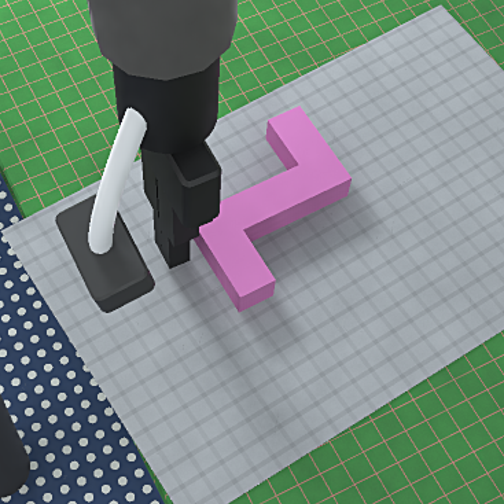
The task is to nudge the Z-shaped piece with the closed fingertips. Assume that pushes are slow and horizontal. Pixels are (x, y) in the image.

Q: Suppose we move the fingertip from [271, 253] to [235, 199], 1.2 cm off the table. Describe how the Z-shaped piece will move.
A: It slides, and turns clockwise by about 25° (seen from above).
